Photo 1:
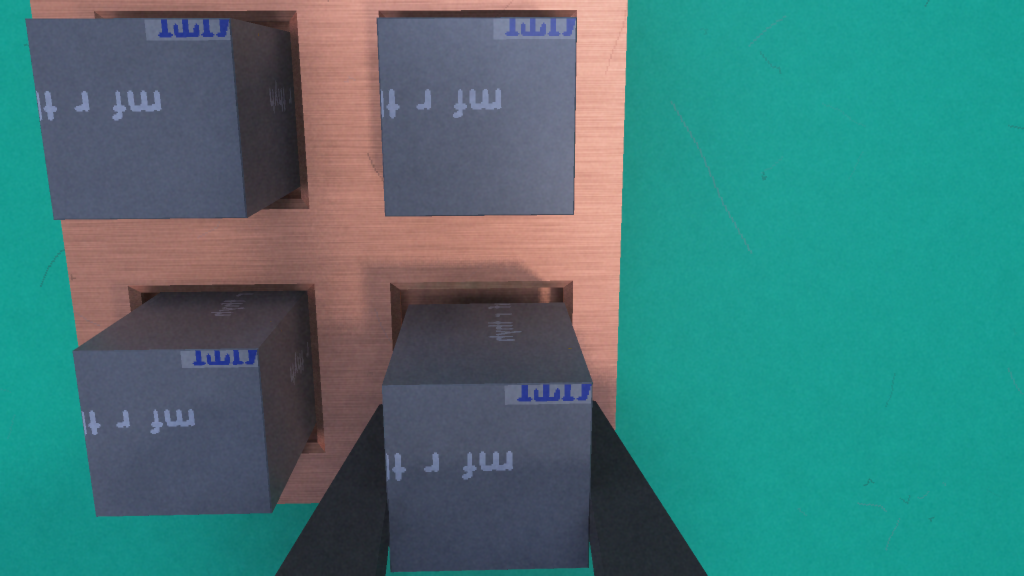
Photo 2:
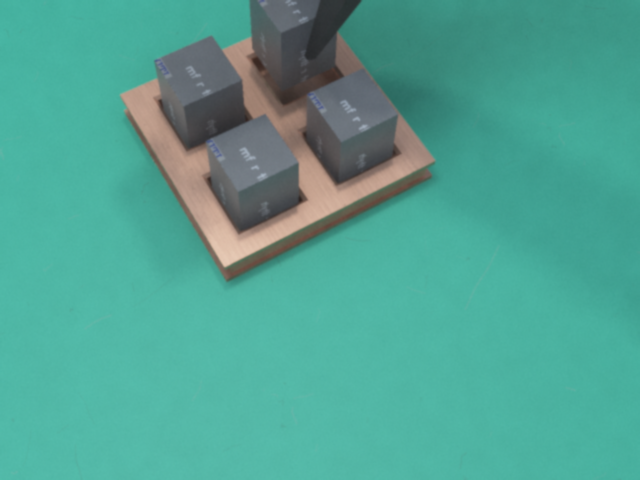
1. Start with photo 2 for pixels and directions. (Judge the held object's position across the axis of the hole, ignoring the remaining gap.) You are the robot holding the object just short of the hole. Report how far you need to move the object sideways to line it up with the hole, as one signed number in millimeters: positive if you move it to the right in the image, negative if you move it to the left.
+1.1 mm

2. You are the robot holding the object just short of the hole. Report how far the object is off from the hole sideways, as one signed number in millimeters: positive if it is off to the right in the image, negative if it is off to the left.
-1.1 mm

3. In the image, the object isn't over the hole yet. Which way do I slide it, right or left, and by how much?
Right, 1.1 mm
